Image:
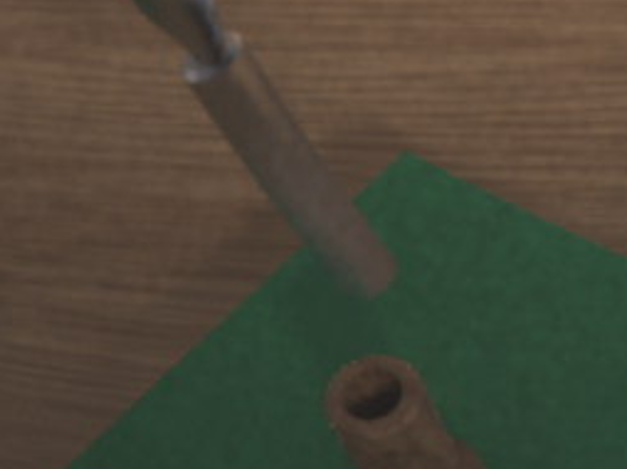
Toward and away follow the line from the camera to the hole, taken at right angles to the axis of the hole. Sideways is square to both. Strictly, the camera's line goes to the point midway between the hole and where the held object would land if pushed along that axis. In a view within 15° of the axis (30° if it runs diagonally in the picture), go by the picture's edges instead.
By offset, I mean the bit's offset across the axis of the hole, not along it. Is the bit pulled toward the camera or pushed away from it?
pushed
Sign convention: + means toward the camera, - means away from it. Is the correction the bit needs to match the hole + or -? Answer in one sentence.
The correction is +.
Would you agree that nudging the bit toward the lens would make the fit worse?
No
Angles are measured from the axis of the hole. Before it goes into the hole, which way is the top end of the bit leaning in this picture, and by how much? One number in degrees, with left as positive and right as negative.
11°
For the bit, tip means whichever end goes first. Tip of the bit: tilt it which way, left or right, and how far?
11° to the left
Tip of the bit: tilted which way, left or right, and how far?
11° to the right
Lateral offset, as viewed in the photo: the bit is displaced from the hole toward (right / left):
Right
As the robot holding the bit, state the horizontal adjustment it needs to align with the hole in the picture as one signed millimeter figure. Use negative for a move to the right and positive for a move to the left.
+4.7 mm
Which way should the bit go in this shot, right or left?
It should go left.
